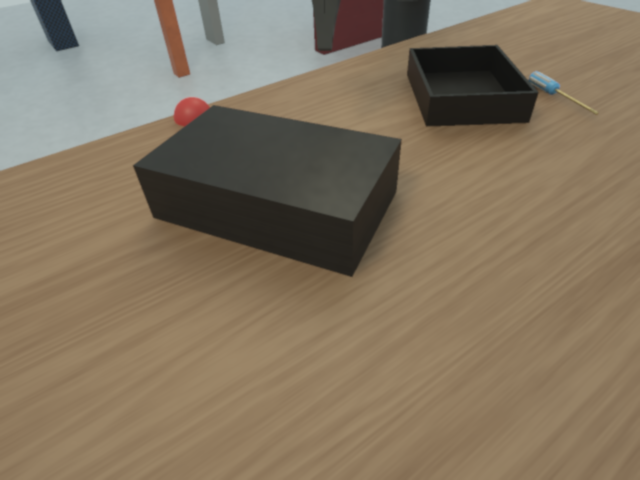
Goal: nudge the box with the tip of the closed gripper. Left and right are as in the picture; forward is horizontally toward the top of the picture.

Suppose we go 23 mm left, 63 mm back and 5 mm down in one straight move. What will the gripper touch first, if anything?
Nothing
